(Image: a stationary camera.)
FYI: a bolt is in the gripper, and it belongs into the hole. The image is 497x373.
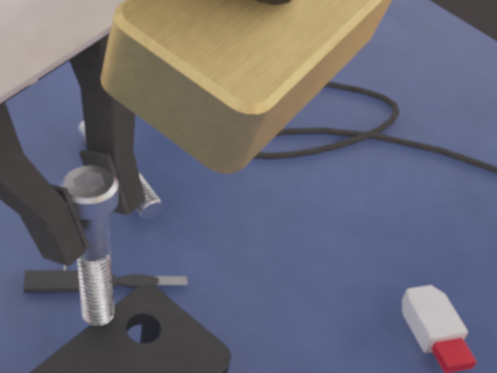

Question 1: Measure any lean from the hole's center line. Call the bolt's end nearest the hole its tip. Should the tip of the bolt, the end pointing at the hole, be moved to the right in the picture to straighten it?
No
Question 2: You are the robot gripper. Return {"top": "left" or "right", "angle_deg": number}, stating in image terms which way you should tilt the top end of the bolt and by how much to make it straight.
{"top": "right", "angle_deg": 4}
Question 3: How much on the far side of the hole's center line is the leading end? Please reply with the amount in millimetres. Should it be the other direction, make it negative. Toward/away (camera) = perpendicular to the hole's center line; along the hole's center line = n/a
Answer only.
4.1
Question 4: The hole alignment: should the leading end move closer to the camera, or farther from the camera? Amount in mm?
4.1 mm closer
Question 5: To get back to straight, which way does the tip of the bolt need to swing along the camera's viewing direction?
Away from the camera
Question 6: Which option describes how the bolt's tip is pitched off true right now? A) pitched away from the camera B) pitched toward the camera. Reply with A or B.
B
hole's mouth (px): [143, 328]
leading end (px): [98, 313]
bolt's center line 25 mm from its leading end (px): [94, 265]
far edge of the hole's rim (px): [144, 313]
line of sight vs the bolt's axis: 41 degrees
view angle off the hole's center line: 34 degrees
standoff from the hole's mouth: 0.8 mm
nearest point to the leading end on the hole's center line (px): [143, 326]
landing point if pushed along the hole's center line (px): [98, 315]
